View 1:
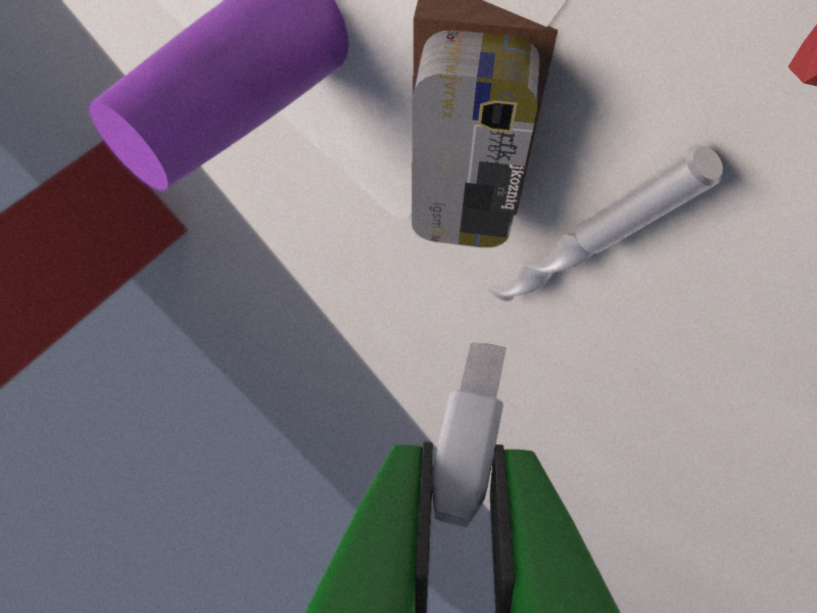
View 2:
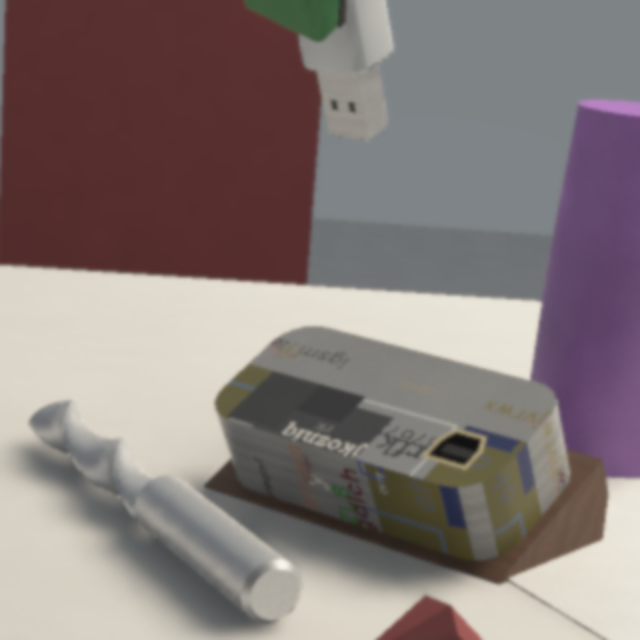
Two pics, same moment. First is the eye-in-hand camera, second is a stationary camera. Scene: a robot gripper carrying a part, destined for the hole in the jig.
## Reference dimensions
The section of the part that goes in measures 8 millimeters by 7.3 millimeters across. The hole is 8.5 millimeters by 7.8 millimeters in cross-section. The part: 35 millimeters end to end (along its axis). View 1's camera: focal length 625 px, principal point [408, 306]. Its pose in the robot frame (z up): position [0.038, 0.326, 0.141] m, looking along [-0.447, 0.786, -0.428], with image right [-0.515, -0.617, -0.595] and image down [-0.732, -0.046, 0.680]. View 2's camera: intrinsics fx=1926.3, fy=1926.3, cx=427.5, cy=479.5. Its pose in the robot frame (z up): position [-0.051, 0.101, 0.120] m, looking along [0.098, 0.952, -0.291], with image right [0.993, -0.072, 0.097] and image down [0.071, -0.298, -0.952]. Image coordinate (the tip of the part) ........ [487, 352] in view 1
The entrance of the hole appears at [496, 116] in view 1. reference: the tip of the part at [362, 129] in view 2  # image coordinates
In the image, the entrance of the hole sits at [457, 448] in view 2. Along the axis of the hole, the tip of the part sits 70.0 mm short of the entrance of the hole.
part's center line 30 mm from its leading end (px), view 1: [456, 494]
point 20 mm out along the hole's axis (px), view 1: [490, 170]
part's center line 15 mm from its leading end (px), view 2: [346, 42]
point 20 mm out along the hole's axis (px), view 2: [437, 362]
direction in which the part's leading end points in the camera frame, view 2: [0.15, 0.82, 0.55]
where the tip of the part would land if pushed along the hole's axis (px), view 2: [440, 457]
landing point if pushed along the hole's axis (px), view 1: [509, 121]
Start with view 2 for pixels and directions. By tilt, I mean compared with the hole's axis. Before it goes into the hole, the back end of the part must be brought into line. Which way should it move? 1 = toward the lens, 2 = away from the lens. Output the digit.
1
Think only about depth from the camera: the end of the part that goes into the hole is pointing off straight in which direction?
Toward the camera
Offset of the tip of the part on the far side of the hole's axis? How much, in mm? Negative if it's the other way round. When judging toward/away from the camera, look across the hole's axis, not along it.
-1.6
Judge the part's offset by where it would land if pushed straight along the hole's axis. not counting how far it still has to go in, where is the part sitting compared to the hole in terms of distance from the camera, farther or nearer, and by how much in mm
nearer, 1.6 mm
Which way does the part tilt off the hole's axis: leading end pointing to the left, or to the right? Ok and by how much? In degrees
left, 3 deg
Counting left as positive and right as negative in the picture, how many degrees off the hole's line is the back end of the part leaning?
-3°
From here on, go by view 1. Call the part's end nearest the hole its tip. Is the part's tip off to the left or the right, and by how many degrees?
The right, 6°
